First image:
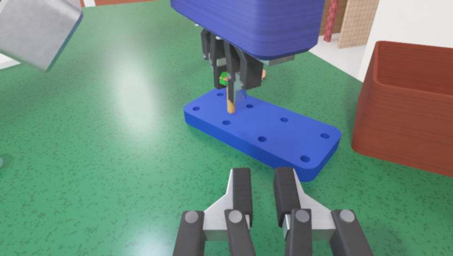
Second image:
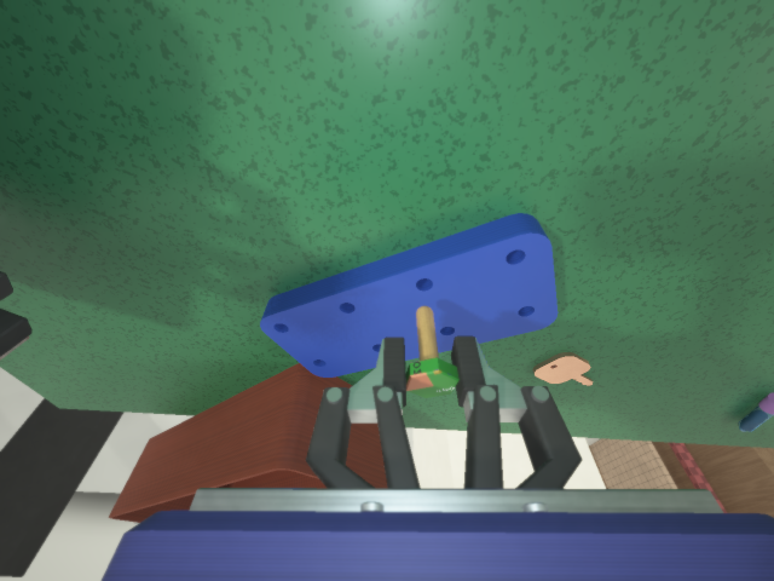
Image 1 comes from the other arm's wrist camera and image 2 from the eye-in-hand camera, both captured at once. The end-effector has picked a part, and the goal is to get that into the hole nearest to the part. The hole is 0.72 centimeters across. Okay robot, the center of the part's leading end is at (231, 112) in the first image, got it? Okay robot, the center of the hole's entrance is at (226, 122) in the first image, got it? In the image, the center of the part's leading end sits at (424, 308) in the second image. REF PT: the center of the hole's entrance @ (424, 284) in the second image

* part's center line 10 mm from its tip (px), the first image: (231, 102)
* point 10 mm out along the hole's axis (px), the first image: (226, 112)
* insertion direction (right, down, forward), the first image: [0.02, 0.81, 0.59]
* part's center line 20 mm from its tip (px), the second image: (428, 349)
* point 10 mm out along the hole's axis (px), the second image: (426, 302)
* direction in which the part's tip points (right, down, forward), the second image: [0.01, -0.71, 0.71]
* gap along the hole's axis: 8.8 mm
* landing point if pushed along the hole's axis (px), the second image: (422, 292)
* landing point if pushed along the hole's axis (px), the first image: (231, 121)
